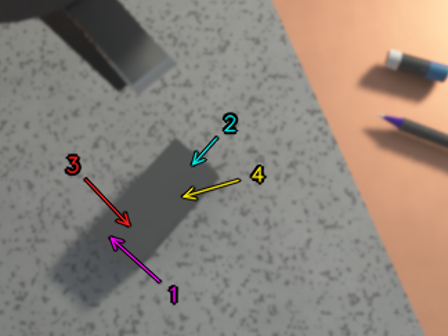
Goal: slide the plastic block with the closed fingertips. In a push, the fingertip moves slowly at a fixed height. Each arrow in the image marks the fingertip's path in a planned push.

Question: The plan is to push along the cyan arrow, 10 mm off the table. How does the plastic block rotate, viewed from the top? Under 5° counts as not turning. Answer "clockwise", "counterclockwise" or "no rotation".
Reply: no rotation
